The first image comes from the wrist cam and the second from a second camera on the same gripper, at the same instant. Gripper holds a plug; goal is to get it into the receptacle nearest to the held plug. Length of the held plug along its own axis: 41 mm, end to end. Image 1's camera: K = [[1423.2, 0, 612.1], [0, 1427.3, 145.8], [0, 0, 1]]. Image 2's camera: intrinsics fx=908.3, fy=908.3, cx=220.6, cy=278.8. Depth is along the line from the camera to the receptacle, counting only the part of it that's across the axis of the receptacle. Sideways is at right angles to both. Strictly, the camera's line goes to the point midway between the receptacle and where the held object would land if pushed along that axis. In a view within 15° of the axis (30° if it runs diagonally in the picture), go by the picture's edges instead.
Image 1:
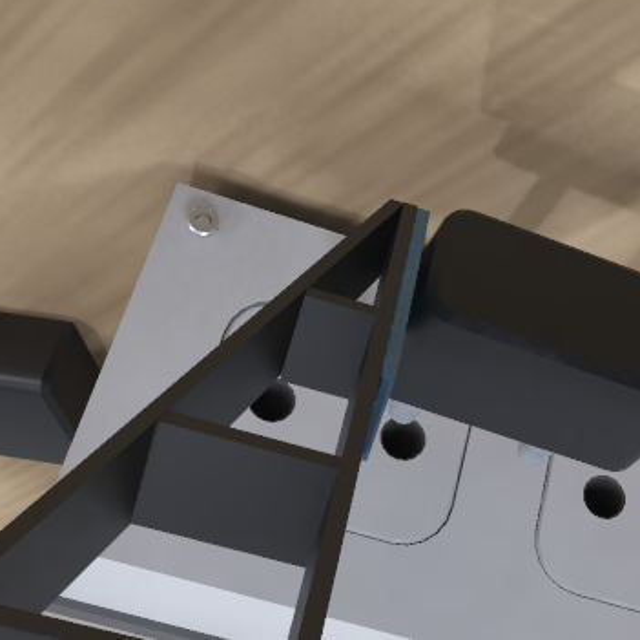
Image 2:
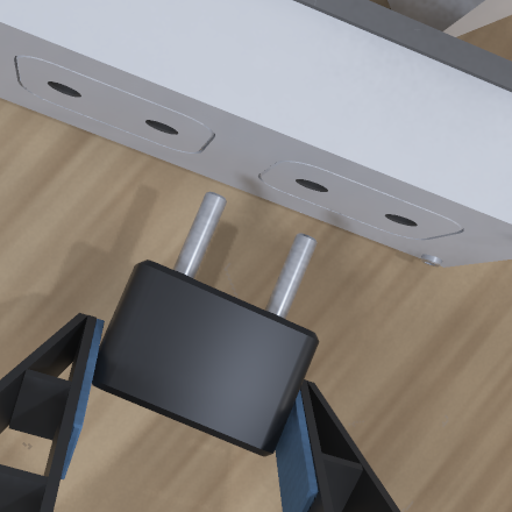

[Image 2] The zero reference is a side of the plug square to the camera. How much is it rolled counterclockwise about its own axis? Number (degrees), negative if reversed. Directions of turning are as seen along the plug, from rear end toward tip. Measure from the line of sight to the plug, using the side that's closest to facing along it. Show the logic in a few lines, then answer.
Across its tip, its midline runs from (207, 190) to (317, 241)
Square to the camera, that would run from (206, 192) to (319, 240)
So it's rolled about 9° clockwise
Final answer: -9

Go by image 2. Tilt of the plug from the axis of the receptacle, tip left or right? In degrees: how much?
4° right

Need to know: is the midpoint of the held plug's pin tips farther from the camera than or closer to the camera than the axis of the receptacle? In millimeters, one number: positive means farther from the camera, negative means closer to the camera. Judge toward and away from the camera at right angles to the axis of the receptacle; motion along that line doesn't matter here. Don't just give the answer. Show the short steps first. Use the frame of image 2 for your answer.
Image 2: tip at (262, 216), receptacle at (356, 203)
Image 1: tip at (467, 431), receptacle at (338, 419)
Let g be the gap along the axis, d the offset away from image 2's camera, and s the offset to the right in image 2
s ≈ -16.1 mm
In image 2 it looks 7.7 mm out along the axis: 0.98 g + 0.22 d + 0.01 s = 7.7
In image 1 it looks 6.1 mm out along the axis: 0.41 g + 0.84 d - 0.36 s = 6.1
Solving: g = 8.9 mm, d = -4.0 mm
Final answer: -4.0

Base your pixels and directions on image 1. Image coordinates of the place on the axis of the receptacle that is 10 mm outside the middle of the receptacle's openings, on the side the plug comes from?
(352, 391)

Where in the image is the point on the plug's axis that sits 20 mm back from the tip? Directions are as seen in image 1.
(519, 374)

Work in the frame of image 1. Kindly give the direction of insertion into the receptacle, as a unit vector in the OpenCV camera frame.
[-0.34, 0.53, 0.78]

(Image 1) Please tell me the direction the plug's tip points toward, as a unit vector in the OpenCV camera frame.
[-0.41, 0.51, 0.76]

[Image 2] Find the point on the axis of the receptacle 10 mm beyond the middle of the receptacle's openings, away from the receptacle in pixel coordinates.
(340, 251)

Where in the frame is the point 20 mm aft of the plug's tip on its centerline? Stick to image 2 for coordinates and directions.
(221, 313)

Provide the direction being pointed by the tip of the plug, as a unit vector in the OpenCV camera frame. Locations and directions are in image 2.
[0.39, -0.92, 0.10]

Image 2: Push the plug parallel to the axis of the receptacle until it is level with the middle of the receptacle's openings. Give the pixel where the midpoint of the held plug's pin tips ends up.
(278, 172)

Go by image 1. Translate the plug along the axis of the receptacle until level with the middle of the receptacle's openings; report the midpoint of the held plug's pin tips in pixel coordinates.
(450, 454)

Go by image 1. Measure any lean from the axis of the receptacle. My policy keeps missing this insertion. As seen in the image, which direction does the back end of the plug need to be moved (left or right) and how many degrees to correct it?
Left, 4 degrees

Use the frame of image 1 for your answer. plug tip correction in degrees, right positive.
4

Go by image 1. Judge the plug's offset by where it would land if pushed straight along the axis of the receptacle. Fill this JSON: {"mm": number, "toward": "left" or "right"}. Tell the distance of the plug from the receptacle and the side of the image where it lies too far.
{"mm": 16.1, "toward": "right"}
